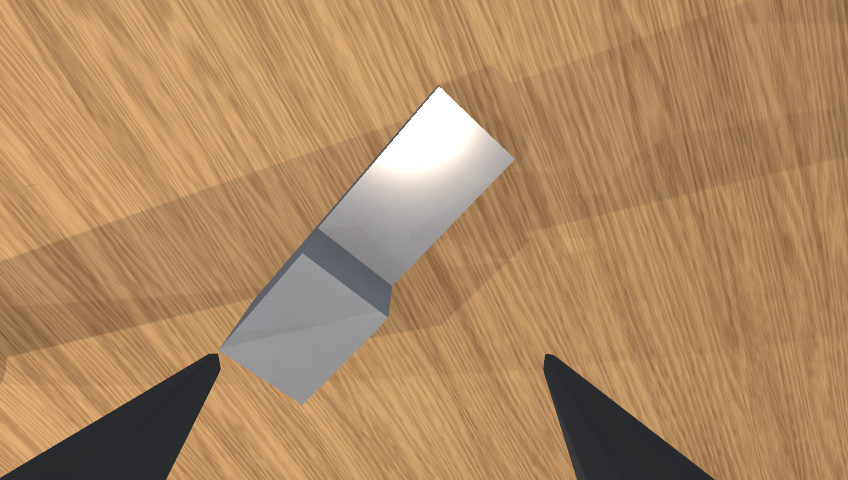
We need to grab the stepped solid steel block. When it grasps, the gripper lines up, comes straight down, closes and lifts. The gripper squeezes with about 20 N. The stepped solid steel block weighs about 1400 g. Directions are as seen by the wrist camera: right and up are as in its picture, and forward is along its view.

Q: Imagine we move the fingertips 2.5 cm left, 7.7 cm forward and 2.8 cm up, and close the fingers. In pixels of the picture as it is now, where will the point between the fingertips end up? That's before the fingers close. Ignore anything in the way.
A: [343, 253]

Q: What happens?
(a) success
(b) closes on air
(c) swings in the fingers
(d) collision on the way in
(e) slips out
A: e

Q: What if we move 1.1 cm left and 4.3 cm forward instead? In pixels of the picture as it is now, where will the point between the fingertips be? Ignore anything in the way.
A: [364, 331]

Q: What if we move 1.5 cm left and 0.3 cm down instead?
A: [330, 370]

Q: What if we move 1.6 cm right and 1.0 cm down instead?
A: [440, 396]

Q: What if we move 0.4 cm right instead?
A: [396, 361]

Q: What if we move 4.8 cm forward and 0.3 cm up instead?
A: [393, 321]

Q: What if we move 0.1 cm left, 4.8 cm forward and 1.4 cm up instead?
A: [390, 292]

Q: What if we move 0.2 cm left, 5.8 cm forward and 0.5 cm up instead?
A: [390, 312]
